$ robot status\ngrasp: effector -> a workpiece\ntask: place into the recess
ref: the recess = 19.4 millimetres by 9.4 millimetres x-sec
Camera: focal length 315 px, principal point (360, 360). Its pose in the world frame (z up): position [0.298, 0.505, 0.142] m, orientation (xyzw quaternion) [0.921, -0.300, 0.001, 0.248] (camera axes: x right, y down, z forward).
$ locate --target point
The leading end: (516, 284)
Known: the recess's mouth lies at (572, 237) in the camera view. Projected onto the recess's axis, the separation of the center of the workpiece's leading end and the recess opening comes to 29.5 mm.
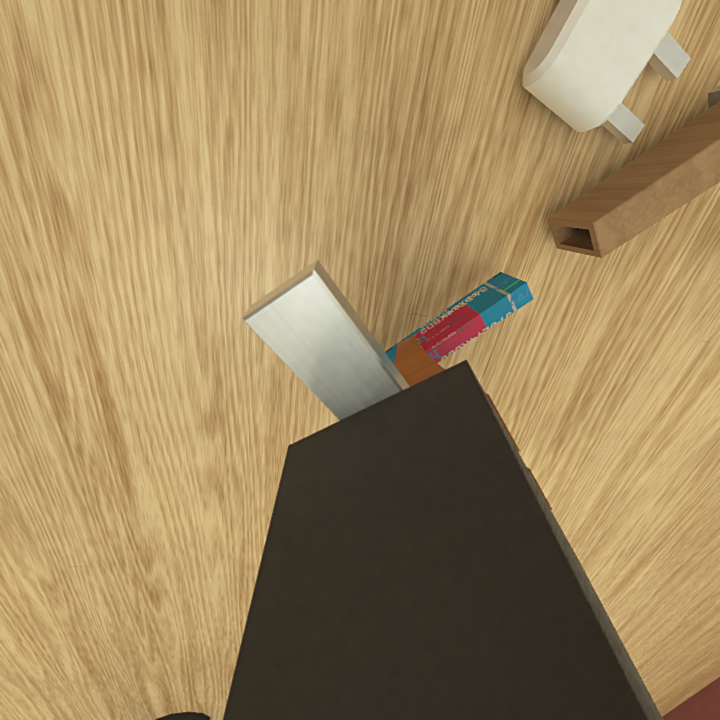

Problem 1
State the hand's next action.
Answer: Move the workpiece 3.4 mm toward the top of the picture and 3.6 mm away from the viewer. Then guide it straight in.
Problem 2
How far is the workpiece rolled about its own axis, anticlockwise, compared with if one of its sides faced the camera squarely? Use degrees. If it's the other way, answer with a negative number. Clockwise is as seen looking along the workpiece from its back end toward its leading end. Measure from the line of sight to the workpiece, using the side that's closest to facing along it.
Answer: -33
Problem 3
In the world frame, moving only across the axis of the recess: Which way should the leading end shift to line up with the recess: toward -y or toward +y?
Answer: +y
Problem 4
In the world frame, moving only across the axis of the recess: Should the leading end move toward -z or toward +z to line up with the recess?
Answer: -z
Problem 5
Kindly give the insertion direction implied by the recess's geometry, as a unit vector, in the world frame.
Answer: [1.00, 0.00, 0.00]
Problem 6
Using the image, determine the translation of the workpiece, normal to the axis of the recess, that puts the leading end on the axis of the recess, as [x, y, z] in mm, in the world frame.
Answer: [0.0, 1.1, -4.8]
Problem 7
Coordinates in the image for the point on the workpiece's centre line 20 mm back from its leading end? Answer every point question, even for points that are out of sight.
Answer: (474, 313)
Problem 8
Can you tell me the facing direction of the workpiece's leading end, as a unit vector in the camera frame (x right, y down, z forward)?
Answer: [0.81, -0.57, -0.15]
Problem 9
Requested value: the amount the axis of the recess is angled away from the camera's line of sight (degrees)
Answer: 61 degrees
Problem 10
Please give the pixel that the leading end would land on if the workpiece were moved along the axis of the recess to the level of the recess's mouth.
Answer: (582, 241)
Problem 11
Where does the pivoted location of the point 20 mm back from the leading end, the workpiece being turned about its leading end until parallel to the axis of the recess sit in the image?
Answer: (473, 312)
